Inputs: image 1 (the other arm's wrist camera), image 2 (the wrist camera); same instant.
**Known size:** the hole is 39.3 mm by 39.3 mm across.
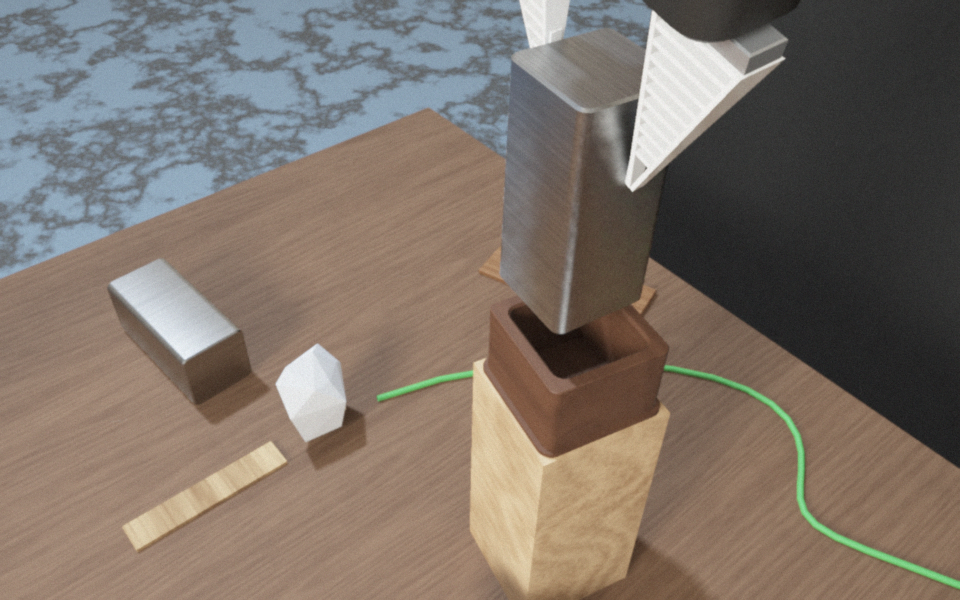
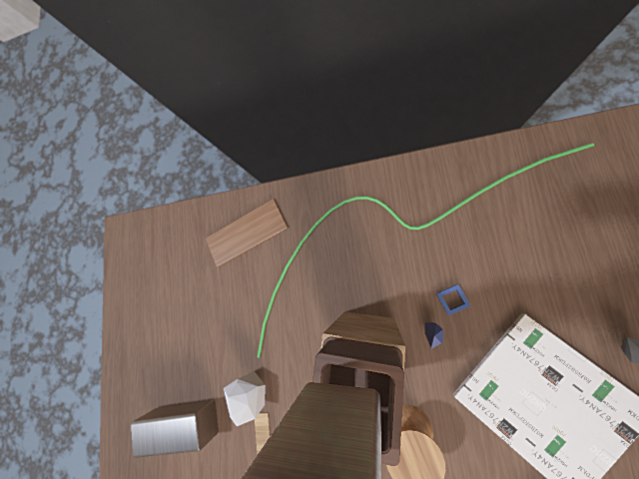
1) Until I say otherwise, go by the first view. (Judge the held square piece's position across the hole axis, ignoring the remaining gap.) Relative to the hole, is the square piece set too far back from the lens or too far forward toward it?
Too far back from the lens, 2.6 mm.
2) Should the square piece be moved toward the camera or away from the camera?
toward the camera
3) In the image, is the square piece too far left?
Yes
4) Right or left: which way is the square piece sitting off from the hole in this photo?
left
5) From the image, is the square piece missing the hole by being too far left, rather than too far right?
Yes
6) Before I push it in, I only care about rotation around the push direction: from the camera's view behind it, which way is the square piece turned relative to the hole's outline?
Counterclockwise
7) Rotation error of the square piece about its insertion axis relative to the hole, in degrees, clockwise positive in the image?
-5
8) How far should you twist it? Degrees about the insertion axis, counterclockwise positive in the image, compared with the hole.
-5
